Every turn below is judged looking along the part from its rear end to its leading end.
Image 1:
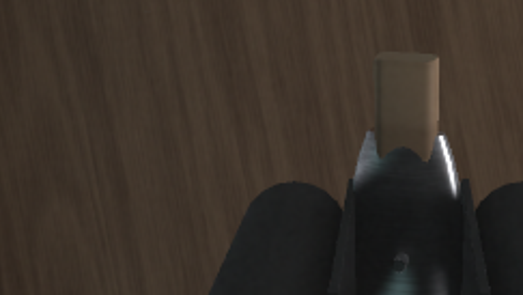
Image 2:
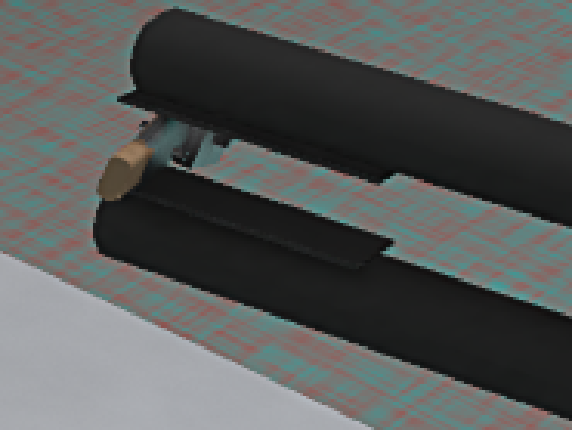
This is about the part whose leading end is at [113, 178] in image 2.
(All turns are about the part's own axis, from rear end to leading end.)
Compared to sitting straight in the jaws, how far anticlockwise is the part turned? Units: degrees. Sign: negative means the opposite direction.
11
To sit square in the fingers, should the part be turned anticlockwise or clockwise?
clockwise
